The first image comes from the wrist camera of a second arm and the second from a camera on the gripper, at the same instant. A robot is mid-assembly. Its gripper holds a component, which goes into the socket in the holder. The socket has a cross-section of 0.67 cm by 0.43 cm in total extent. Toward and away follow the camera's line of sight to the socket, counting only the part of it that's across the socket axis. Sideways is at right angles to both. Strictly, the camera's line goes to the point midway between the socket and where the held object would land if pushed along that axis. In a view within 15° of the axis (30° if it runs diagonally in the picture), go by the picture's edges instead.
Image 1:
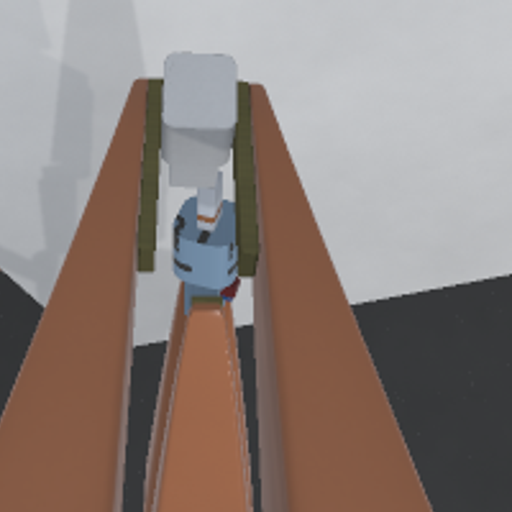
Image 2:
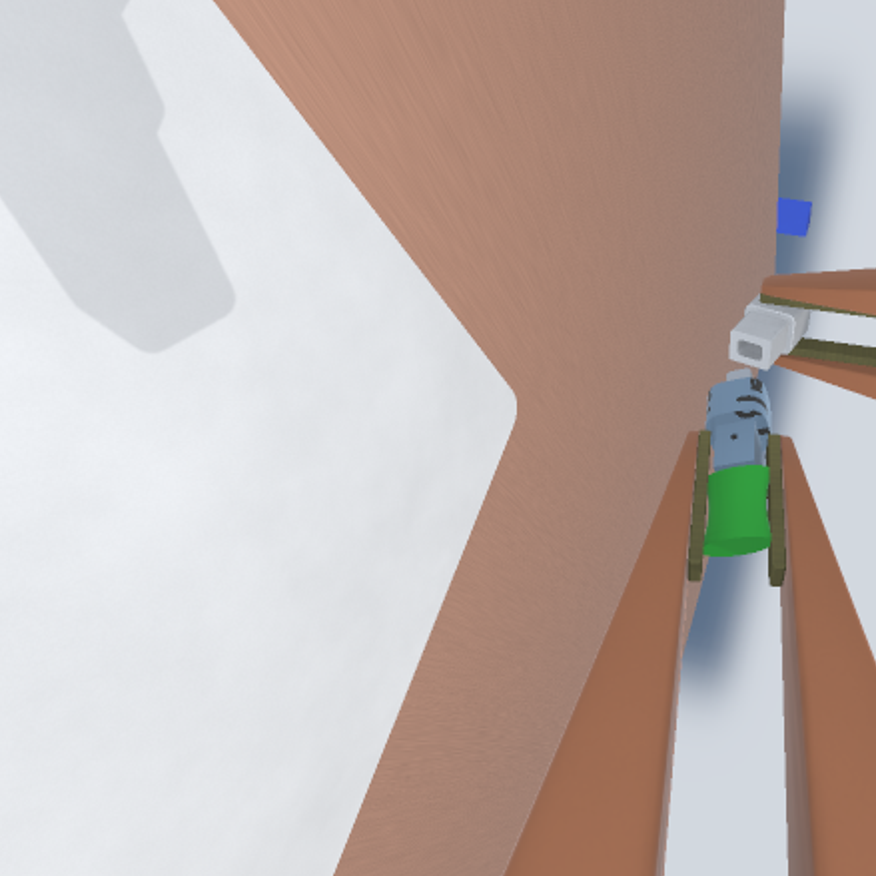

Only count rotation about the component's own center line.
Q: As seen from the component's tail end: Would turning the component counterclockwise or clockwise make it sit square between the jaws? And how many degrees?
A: 18 degrees clockwise
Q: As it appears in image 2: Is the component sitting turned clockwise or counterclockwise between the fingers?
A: Counterclockwise
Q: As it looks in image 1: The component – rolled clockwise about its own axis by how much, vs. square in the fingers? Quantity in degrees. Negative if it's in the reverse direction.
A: 18
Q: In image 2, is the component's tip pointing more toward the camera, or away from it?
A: Away
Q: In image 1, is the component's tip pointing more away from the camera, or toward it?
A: Toward
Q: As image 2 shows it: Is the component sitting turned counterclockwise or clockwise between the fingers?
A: Counterclockwise
